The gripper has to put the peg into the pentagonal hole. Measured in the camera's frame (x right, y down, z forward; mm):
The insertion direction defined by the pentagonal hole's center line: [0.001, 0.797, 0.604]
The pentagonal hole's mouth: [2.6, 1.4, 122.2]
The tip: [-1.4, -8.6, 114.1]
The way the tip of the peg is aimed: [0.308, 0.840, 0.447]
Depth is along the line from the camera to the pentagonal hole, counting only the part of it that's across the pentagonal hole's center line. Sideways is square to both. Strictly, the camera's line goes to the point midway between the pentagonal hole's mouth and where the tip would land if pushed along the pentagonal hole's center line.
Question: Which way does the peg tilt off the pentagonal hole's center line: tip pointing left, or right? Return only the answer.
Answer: Right

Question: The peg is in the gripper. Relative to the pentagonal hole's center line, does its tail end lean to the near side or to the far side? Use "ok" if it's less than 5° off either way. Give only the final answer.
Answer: Far side

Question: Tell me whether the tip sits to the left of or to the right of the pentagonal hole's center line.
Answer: Left

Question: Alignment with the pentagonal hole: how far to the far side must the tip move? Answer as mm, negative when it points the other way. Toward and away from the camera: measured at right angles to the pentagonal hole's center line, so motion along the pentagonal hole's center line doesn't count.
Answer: 0.5
